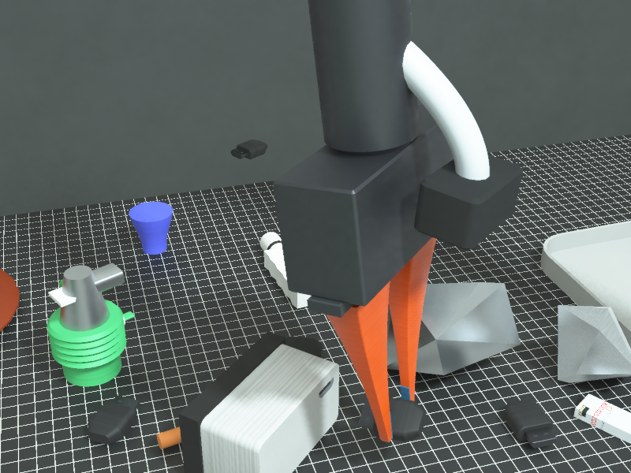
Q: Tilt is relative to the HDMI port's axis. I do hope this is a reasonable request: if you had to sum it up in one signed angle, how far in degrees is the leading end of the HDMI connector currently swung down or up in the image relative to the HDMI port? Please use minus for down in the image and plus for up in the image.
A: -11.5°
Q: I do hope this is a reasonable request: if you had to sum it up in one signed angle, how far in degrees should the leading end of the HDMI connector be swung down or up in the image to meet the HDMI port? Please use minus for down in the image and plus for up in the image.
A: +11.5°
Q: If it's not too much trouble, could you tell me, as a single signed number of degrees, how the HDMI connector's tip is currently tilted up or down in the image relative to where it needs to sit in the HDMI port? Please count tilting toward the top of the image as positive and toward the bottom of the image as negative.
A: -11.5°
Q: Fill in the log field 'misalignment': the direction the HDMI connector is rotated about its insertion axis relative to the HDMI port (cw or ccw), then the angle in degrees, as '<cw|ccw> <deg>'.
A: ccw 26.1
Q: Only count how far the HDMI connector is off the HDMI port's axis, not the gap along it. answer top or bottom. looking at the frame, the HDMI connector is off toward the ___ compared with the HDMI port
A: bottom
